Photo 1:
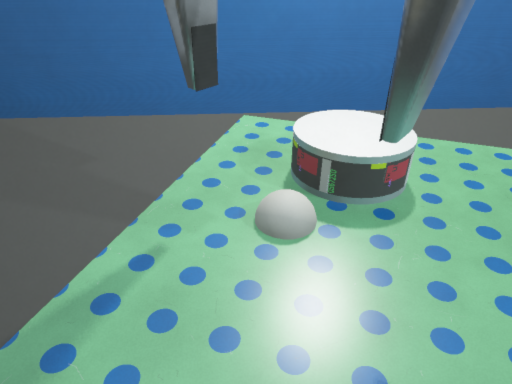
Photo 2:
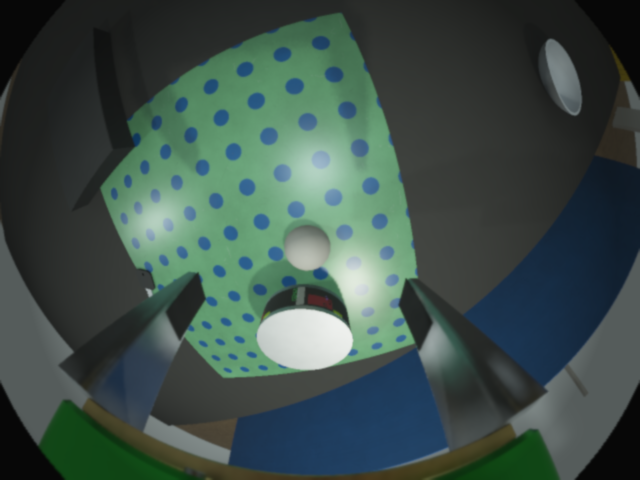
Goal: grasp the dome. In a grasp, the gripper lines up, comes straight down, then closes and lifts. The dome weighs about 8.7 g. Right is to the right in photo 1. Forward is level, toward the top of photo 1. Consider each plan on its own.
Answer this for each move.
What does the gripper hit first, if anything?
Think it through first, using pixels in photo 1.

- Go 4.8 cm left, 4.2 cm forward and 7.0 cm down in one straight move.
Path of the gripper's tip: [284, 108] to [206, 186]
Height above the table: 7.4 cm to 0.4 cm
After 7.5 cm, a finger hits the dome at [293, 197].
Answer: The dome

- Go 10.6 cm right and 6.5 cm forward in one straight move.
Path of the gripper's tip: [284, 108] to [441, 76]
Height above the table: 7.4 cm to 7.4 cm
Nothing is in the way.
Answer: Nothing

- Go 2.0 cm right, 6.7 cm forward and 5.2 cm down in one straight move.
Path of the gripper's tip: [284, 108] to [302, 147]
Height above the table: 7.4 cm to 2.2 cm
After 7.0 cm, a finger hits the can at [381, 156].
Answer: The can

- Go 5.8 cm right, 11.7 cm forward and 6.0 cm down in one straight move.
Path of the gripper's tip: [284, 108] to [340, 130]
Height above the table: 7.4 cm to 1.5 cm
After 9.6 cm, a finger hits the can at [394, 149].
Answer: The can
